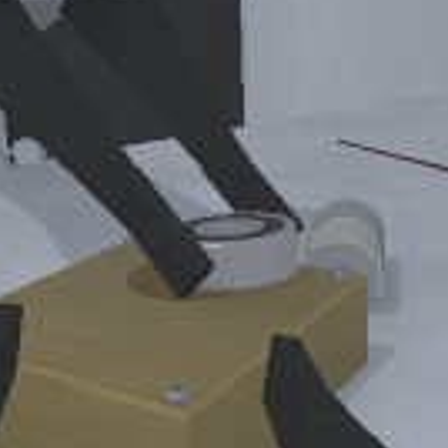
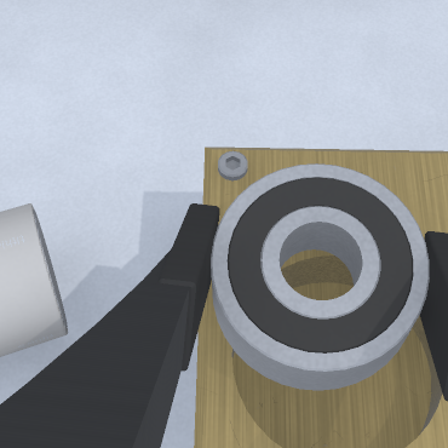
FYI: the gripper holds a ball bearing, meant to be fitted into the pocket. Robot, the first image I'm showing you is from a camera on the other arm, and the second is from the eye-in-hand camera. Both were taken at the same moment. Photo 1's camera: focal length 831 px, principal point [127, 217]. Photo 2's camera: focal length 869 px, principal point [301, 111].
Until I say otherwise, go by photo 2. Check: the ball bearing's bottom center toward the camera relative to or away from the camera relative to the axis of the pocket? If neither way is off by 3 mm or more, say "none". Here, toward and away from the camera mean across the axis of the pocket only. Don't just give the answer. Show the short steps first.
Photo 2: bottom at [315, 286], pocket at [339, 353]
Photo 1: bottom at [232, 269], pocket at [190, 276]
Let g be the gap along the axis, d the offset away from photo 2's camera, and s the offset to the right in photo 2
s ≈ -7.3 mm
In photo 2 it looks 9.2 mm out along the axis: 0.35 g + 0.93 d + 0.06 s = 9.2
In photo 1 it looks 1.6 mm out along the axis: 0.94 g - 0.26 d - 0.2 s = 1.6
Solving: g = 2.7 mm, d = 9.3 mm
Answer: away
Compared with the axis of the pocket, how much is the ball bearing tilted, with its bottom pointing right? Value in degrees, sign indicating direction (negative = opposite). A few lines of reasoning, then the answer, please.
Bottom at [315, 286]
10 mm back along its center line: [319, 264]
If it were straight, that would be at [320, 261]
The difference has a component of 0.0 px right
At about 6.09 px/mm, that's 0.0 / 6.09 = 0.0 mm
Its top leans asin(0.0 / 10) = 0° that way
Answer: 0
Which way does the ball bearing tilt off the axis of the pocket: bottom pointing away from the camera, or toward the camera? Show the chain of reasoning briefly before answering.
Bottom at [315, 286]
10 mm back along its center line: [319, 264]
If it were straight, that would be at [320, 261]
The difference has a component of 3.3 px toward the camera
At about 5.55 px/mm, that's 3.3 / 5.55 = 0.6 mm
Its top leans asin(0.6 / 10) = 3° that way, so its bottom points away from the camera
Answer: away
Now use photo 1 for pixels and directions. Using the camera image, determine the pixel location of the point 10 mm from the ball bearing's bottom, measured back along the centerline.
[229, 234]
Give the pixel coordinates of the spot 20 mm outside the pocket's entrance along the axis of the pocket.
[187, 207]
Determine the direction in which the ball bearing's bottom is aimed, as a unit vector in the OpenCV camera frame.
[0.10, 0.97, 0.21]
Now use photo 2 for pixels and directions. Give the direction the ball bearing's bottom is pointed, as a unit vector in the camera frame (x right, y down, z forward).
[-0.07, 0.52, 0.85]
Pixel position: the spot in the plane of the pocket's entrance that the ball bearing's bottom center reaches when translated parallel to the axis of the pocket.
[313, 292]
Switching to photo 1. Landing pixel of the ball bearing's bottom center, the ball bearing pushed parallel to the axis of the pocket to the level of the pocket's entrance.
[232, 278]
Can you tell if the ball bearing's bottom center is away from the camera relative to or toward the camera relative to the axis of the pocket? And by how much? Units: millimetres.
toward, 2.6 mm
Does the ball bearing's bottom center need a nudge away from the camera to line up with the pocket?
yes
